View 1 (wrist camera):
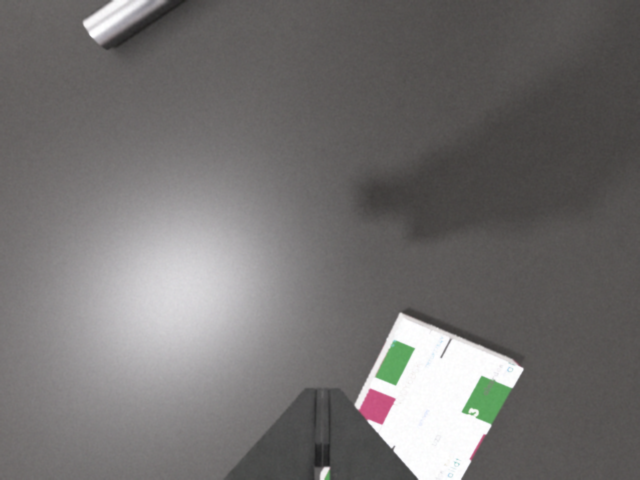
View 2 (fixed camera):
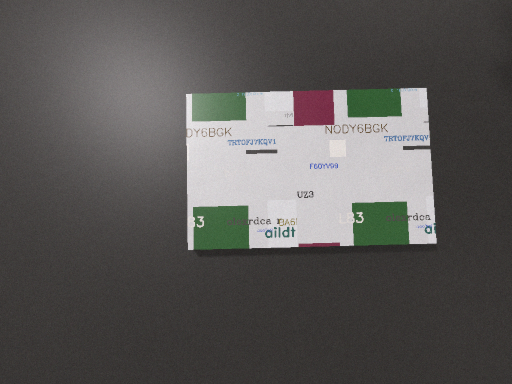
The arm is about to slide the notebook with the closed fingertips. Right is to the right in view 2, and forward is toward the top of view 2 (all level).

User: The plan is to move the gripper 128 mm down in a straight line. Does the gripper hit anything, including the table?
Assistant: Yes
